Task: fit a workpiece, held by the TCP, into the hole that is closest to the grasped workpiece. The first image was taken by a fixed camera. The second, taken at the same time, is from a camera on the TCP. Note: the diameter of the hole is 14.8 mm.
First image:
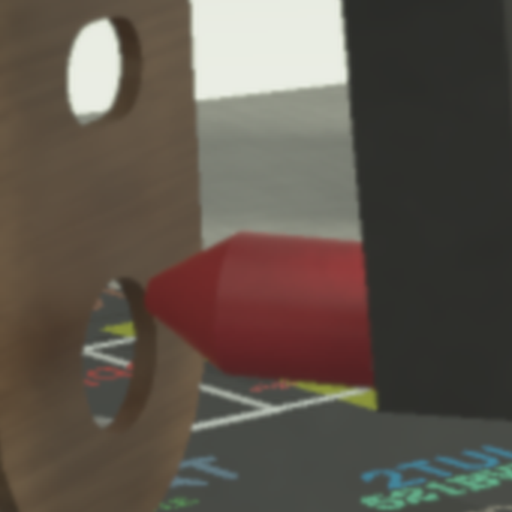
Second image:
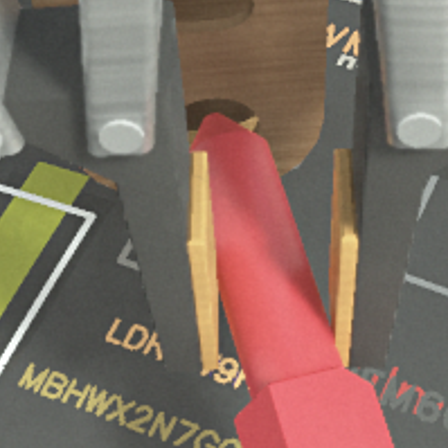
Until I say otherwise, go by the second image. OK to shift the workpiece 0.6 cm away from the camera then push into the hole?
Not yet. Tilt the workpiece's tail end 10.1° left and 4.7° towards the camera, pivoting on its tip. Then make that move, and slide it straight in.
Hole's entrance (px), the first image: [120, 355]
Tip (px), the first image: [150, 294]
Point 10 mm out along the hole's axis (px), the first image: [217, 362]
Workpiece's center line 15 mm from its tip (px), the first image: [309, 310]
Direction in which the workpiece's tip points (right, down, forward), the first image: [-0.90, -0.11, 0.42]
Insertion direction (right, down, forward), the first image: [-0.81, -0.07, 0.59]
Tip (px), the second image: [213, 119]
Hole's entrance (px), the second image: [213, 129]
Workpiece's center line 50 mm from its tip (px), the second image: [303, 401]
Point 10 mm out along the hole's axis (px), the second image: [217, 176]
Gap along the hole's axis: 0.3 cm
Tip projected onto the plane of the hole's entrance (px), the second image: [211, 104]
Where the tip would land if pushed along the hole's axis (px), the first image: [117, 292]
